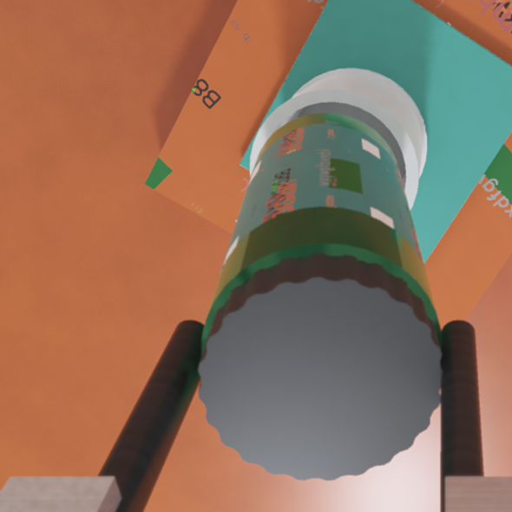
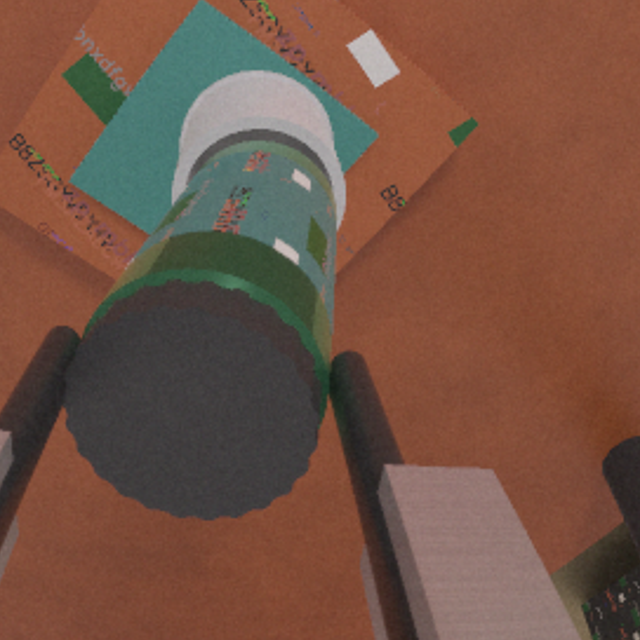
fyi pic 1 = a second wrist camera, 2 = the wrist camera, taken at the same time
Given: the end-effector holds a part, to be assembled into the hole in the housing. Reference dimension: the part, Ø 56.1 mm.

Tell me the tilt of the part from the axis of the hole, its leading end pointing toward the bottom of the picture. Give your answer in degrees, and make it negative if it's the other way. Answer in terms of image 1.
-5
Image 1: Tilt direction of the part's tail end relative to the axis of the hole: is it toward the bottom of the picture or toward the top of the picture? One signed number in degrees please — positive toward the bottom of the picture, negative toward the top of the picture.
5
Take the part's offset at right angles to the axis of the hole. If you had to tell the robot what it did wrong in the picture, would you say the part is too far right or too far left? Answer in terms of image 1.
I'd say it's too far left.
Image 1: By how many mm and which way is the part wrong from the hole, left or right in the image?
0.7 mm left
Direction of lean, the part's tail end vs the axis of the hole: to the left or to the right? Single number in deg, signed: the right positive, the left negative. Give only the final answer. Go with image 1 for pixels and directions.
8
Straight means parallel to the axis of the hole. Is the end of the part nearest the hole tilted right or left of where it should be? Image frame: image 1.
left
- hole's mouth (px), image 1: [334, 174]
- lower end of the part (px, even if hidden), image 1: [327, 183]
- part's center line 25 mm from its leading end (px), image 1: [327, 206]
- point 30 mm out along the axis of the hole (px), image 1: [322, 193]
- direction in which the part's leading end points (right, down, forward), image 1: [-0.14, -0.41, 0.90]
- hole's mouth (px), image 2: [259, 199]
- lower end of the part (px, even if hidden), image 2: [261, 213]
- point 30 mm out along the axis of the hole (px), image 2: [260, 233]
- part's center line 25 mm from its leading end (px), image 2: [253, 236]
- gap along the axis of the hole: 13.0 mm
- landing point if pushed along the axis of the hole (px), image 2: [260, 199]
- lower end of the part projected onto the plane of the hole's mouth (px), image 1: [332, 175]
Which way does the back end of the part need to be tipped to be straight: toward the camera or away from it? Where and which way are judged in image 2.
The back end needs to be tipped away from the camera.
